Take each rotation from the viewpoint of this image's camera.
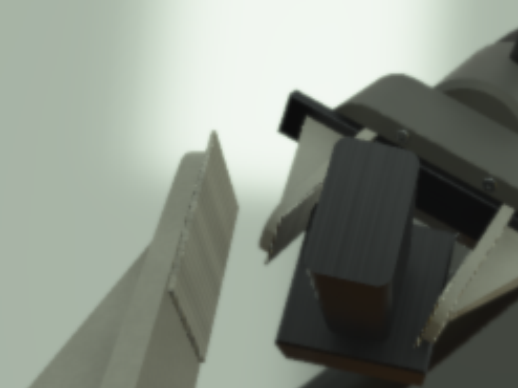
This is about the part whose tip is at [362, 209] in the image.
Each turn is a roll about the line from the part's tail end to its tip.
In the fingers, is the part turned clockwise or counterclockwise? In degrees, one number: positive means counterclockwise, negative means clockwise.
17
